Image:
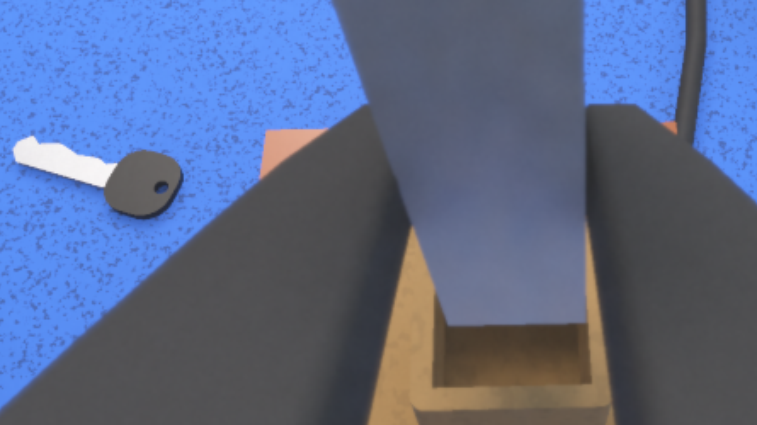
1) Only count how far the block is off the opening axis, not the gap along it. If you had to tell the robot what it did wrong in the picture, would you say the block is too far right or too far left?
I'd say it's too far right.
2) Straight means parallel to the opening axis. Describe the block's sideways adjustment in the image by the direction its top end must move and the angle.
Right, 3°
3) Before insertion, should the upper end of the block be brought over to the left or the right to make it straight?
right
